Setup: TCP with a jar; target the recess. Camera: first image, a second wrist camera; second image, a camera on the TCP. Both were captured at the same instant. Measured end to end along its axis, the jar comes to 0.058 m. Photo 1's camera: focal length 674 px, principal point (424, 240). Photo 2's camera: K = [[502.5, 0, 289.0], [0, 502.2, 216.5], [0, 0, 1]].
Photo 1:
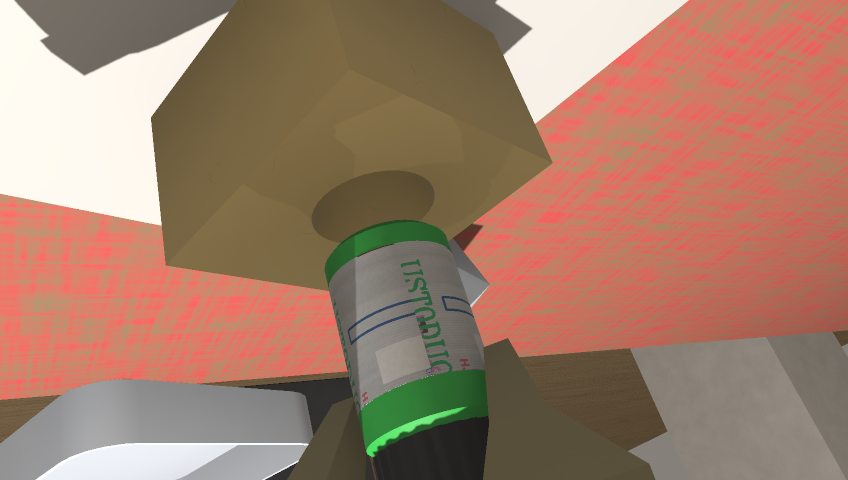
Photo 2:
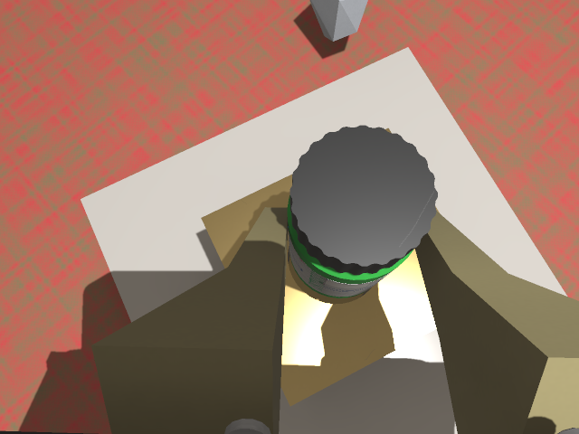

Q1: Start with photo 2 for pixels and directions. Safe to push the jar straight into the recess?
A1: Yes. It's lined up and straight, so push it straight in.
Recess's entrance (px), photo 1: (374, 209)
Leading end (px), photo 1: (385, 250)
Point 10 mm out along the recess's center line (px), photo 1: (384, 244)
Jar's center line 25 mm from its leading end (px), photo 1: (413, 348)
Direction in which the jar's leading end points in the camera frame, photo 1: [-0.27, -0.84, 0.48]
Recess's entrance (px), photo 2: (334, 256)
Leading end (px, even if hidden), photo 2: (338, 249)
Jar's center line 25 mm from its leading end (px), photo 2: (346, 231)
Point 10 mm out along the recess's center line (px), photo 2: (337, 250)
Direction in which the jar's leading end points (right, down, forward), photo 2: [0.01, 0.25, 0.97]
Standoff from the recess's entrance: 0.0116 m
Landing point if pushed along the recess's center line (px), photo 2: (335, 256)
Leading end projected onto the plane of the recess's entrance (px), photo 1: (373, 210)
